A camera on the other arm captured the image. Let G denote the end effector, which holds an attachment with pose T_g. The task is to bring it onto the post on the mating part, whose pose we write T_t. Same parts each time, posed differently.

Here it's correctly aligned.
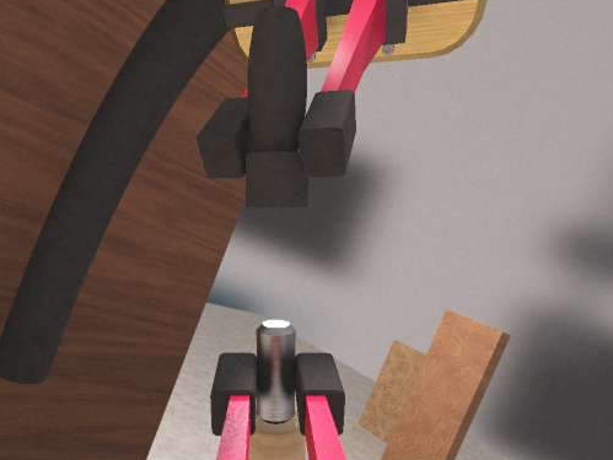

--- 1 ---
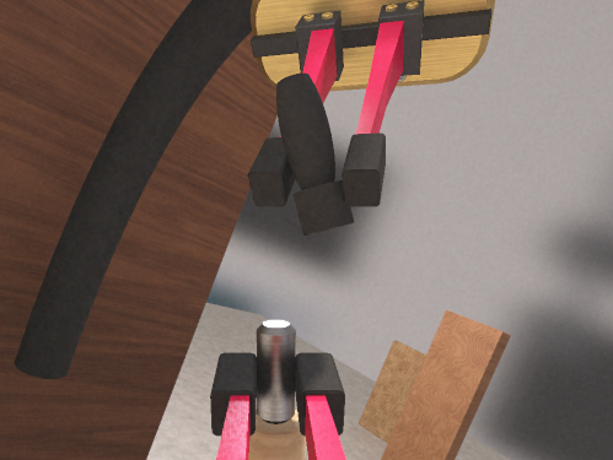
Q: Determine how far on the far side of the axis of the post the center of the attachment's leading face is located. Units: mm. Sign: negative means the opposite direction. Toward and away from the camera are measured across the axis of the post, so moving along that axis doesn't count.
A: 22

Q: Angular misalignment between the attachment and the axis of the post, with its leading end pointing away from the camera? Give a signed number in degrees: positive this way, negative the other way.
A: -3

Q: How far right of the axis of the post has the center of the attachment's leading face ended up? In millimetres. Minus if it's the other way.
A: 14

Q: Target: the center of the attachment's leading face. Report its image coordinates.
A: (328, 229)

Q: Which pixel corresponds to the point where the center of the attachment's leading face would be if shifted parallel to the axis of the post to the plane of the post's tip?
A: (326, 305)

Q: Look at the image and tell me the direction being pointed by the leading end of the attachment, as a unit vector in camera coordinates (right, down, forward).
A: [0.25, 0.96, 0.11]

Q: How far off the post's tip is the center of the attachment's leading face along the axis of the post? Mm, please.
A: 22 mm

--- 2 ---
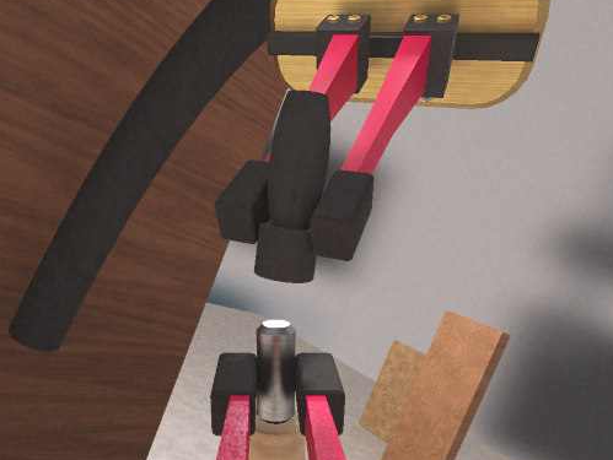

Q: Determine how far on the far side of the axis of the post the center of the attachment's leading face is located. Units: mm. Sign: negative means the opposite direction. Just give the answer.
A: 0

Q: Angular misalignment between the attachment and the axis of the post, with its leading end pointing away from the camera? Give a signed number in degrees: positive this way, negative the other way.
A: 2

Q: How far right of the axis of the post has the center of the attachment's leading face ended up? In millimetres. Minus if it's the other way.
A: 2

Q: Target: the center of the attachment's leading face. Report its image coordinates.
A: (283, 276)

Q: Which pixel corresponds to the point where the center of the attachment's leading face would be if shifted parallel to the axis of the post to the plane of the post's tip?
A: (283, 323)

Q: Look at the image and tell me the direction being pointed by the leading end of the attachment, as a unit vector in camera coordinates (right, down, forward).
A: [-0.12, 0.96, 0.23]

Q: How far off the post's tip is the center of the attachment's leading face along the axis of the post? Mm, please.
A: 12 mm

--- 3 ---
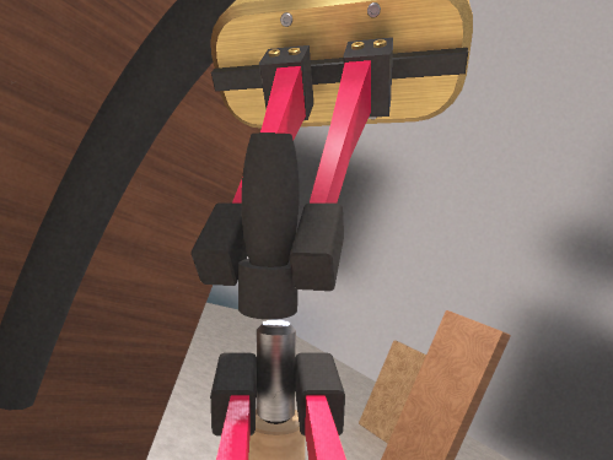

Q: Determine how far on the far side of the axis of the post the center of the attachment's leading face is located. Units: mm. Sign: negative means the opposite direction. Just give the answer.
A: 1

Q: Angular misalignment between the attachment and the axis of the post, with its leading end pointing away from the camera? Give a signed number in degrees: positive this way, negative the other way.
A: 4

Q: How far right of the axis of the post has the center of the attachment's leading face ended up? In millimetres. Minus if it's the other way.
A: -2

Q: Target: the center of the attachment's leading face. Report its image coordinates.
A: (267, 310)

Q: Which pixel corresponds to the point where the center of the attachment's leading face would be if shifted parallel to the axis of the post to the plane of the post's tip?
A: (267, 323)

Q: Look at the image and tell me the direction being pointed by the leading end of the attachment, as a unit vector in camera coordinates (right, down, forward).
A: [-0.02, 0.97, 0.25]

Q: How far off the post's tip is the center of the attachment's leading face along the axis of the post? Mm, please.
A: 3 mm

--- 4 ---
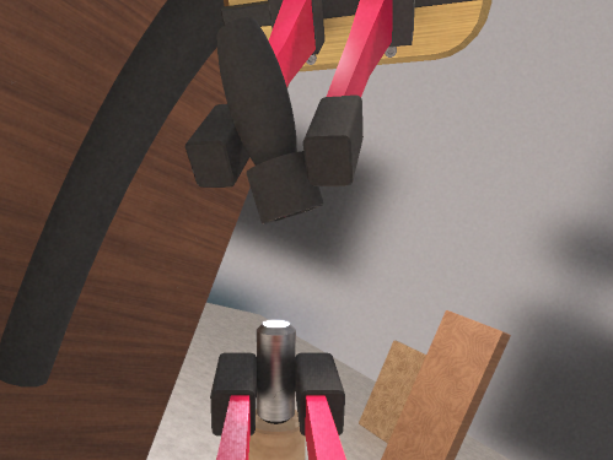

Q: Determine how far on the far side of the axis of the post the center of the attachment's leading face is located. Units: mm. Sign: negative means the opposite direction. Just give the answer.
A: -5

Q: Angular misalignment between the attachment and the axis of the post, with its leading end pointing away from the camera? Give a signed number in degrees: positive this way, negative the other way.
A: -5

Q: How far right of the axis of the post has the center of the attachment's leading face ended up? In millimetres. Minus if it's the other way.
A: 4

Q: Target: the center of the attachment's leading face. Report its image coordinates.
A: (292, 214)

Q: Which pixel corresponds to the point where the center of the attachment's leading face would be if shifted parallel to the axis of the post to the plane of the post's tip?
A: (291, 329)

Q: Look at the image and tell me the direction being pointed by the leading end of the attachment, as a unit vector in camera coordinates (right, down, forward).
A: [0.30, 0.95, 0.10]

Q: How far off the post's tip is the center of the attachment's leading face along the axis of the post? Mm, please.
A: 27 mm

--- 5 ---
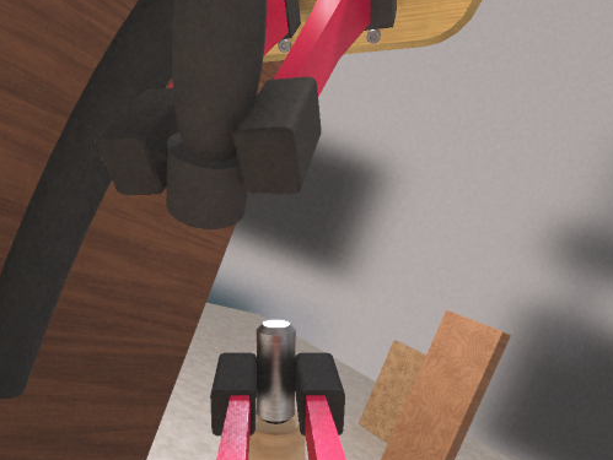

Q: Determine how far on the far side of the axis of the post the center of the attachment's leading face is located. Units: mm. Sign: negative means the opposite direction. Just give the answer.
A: -22

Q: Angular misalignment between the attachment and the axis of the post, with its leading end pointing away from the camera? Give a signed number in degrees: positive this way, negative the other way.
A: 32

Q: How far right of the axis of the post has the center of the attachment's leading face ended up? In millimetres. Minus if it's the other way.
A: -15

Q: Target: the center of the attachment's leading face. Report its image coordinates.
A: (206, 207)

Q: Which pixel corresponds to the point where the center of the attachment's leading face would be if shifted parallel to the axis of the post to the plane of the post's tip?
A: (209, 353)

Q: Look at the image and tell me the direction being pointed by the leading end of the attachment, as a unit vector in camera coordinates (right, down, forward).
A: [-0.15, 0.73, 0.67]

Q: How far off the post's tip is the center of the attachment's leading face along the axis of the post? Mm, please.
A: 29 mm

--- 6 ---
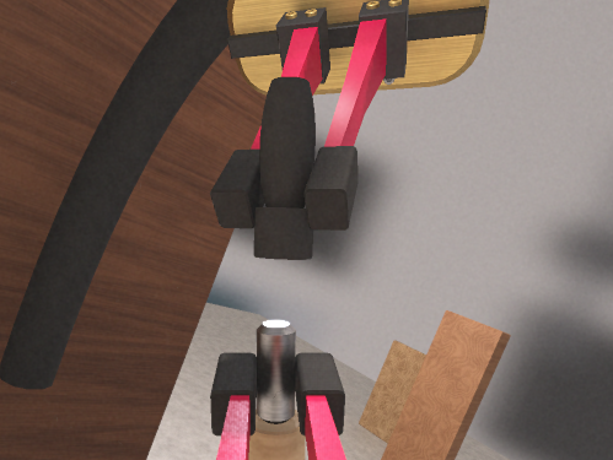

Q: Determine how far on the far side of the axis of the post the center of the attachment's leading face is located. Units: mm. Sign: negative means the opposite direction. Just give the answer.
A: 4

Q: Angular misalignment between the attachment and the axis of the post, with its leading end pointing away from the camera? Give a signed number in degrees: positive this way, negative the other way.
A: -4

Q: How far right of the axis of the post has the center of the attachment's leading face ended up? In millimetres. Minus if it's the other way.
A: 2

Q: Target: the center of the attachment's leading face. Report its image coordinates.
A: (282, 257)

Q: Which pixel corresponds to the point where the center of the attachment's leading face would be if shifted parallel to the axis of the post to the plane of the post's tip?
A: (282, 319)

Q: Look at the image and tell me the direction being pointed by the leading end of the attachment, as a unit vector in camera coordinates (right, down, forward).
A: [-0.04, 0.99, 0.13]

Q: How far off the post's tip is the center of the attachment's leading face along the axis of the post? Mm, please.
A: 16 mm

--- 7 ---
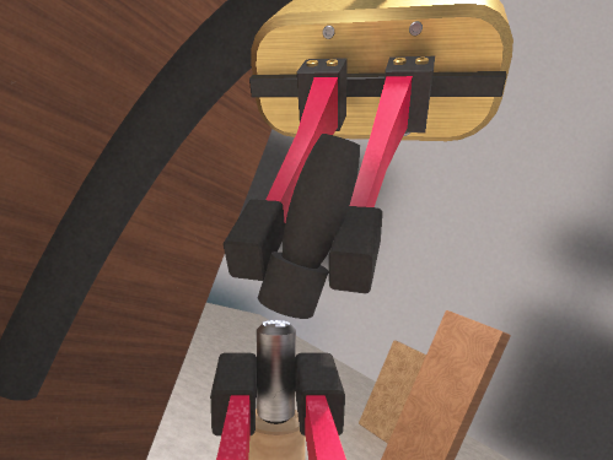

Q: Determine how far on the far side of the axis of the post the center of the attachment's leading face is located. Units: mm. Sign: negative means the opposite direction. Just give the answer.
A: 2

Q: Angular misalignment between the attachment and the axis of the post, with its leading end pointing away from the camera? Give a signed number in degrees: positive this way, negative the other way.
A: 4

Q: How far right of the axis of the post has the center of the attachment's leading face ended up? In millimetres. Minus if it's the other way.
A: 2

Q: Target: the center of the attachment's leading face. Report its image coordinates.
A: (285, 306)

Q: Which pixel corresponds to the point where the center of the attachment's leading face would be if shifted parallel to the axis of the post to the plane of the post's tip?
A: (285, 322)

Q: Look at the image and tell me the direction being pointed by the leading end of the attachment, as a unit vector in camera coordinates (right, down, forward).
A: [-0.29, 0.92, 0.25]

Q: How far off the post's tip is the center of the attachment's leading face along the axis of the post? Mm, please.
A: 4 mm
